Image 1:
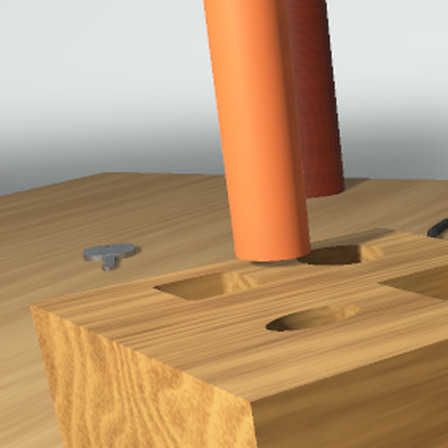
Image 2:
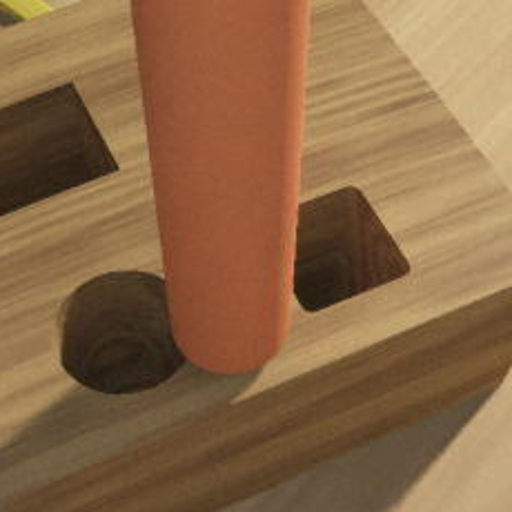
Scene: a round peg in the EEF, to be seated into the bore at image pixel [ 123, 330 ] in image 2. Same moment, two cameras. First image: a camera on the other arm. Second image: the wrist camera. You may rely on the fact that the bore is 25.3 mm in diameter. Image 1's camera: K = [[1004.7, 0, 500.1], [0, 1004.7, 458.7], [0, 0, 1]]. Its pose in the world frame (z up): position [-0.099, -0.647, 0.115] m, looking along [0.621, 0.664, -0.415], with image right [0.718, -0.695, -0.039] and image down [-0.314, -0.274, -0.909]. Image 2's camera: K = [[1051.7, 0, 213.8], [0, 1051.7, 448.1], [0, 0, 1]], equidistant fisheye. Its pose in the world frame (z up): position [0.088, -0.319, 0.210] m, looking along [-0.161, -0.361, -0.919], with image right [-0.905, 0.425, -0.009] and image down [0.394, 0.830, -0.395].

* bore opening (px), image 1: [341, 254]
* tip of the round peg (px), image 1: [273, 252]
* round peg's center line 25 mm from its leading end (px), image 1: [263, 159]
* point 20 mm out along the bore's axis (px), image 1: [333, 183]
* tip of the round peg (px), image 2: [230, 321]
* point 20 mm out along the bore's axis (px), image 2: [113, 268]
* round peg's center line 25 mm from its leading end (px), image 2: [227, 238]
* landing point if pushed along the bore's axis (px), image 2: [230, 328]
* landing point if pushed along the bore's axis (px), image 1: [275, 262]

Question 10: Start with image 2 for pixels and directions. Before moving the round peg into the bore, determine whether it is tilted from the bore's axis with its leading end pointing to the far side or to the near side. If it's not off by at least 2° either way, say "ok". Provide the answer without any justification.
ok

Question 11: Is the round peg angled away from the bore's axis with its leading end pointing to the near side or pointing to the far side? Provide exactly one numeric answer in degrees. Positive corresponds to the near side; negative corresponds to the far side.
0

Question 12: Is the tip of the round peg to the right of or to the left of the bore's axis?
right

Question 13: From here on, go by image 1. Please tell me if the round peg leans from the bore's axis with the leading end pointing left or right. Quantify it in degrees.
1° left
